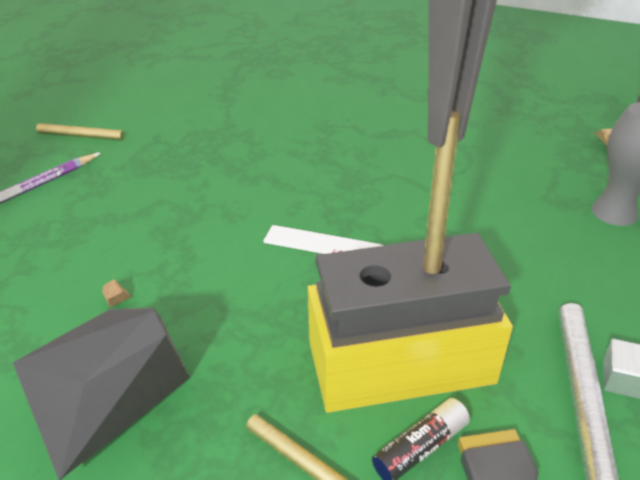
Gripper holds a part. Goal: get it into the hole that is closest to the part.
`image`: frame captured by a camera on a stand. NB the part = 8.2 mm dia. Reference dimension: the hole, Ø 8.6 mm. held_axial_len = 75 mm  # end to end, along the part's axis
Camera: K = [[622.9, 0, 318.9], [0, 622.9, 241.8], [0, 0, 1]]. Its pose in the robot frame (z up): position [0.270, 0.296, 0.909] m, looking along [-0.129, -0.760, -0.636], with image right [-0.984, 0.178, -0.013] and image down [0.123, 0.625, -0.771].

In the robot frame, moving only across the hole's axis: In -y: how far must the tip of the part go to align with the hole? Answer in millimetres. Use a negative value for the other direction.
2.1

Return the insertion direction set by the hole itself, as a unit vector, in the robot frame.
[0.00, 0.00, -1.00]

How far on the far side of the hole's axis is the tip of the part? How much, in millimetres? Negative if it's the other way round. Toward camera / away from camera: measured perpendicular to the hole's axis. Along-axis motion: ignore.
-3.7

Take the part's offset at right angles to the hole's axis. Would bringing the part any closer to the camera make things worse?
Yes

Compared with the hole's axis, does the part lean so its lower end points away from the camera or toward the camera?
toward

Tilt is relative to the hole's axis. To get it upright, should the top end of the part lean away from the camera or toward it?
toward

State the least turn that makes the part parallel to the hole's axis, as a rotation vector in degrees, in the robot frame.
[-7, 2, 0]

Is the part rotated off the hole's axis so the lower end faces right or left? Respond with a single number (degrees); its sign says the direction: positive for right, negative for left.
1

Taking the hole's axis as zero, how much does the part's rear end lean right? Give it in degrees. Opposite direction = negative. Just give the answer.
-1
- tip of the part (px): [431, 268]
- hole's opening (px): [439, 266]
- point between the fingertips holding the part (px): [445, 141]
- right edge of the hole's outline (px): [448, 268]
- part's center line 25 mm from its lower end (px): [437, 221]
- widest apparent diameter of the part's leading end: 18 px
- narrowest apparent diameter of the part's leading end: 10 px
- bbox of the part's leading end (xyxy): [422, 263, 440, 273]
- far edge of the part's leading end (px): [432, 263]
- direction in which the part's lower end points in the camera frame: [0.00, 0.84, 0.54]
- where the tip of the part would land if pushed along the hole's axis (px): [431, 271]
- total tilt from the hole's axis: 7°
